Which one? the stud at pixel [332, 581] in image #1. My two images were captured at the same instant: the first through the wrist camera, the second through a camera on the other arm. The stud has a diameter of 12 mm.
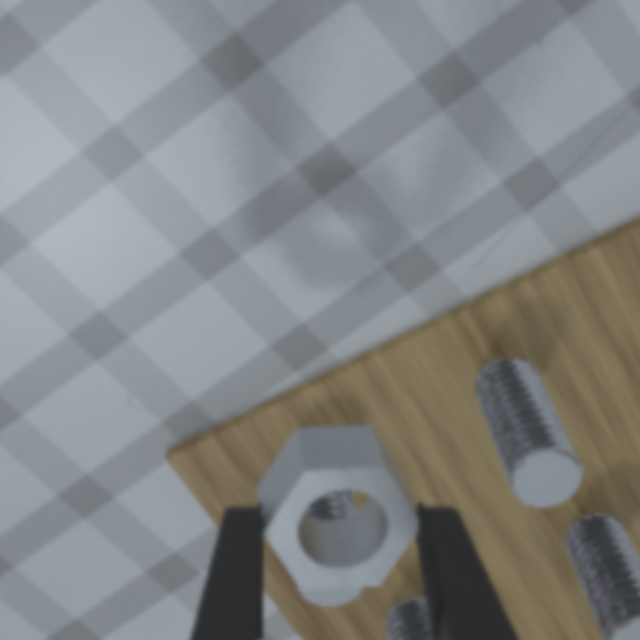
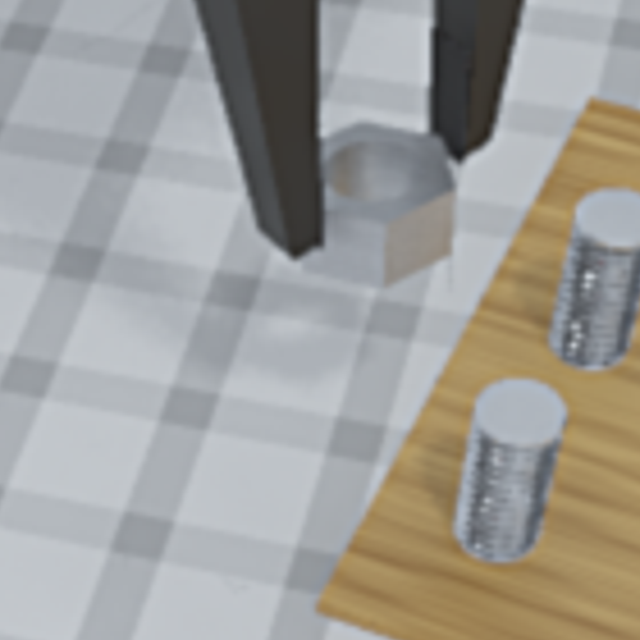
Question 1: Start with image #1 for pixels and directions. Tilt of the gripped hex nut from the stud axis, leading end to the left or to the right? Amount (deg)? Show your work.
Leading end at x=331, y=483
10 mm back along its center line: x=342, y=528
If it were straight, that would be at x=341, y=535
The difference has a component of 2.8 px to the right
At about 7.2 px/mm, that's 2.8 / 7.2 = 0.4 mm
Its back end leans asin(0.4 / 10) = 2° that way, so its leading end points to the left
=> 2° left

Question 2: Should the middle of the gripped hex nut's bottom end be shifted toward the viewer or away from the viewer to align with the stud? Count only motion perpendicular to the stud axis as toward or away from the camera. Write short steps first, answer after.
Image #1: leading end at x=331, y=483, stud at x=332, y=581
Image #2: leading end at x=371, y=237, stud at x=520, y=409
Let g be the gap along the axis, d the offset away from image #1's camera, and s the offset to the right in image #1
s ≈ 2.4 mm
In image #1 it looks -12.9 mm out along the axis: 0.73 g + 0.68 d - 0.01 s = -12.9
In image #2 it looks 18.5 mm out along the axis: 0.69 g - 0.38 d + 0.62 s = 18.5
Solving: g = 8.9 mm, d = -28.5 mm
=> Away

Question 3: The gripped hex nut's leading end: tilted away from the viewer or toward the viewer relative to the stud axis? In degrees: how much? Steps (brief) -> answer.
If it were straight, the gripped hex nut would be seen about 43° from end-on
It's seen about 37° from end-on
Its back end leans 43 - 37 = 6° toward the viewer, so its leading end points away from the viewer
=> 6° away

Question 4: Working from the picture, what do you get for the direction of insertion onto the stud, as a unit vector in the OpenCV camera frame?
[-0.07, -0.37, 0.93]

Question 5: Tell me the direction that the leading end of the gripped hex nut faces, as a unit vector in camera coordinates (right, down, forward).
[-0.09, -0.26, 0.96]

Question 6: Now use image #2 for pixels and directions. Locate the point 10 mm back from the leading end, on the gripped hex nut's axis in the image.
x=372, y=171

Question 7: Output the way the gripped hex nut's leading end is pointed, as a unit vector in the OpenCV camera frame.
[0.09, 0.62, 0.78]

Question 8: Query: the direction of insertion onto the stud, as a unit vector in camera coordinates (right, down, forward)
[0.04, 0.54, 0.84]

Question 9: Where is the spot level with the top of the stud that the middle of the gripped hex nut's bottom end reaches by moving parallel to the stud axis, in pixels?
x=366, y=289

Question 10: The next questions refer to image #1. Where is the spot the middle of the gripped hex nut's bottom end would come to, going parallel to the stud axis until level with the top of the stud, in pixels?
x=324, y=441

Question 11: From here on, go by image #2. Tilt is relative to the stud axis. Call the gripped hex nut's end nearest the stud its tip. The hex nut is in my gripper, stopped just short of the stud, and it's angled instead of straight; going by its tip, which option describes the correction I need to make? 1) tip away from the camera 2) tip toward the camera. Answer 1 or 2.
1

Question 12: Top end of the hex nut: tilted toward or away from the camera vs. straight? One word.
away
